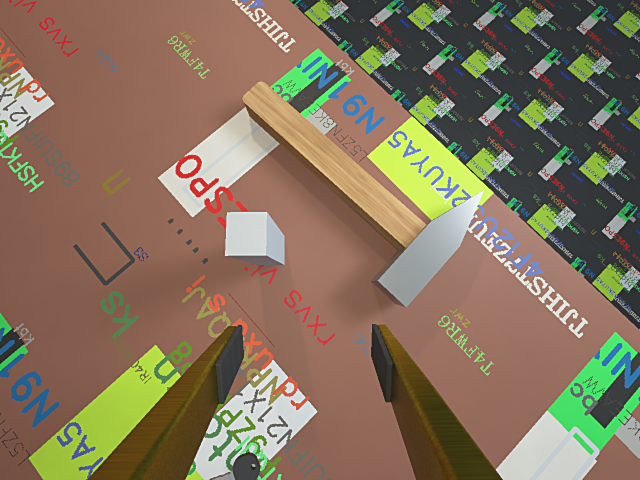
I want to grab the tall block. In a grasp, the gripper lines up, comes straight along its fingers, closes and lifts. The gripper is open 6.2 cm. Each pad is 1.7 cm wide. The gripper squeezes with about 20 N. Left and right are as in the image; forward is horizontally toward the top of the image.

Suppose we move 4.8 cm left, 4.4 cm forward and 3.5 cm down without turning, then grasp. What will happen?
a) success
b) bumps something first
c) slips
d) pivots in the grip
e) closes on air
a

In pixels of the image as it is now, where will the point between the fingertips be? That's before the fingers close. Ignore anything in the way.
(234, 257)

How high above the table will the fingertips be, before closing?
5.8 cm
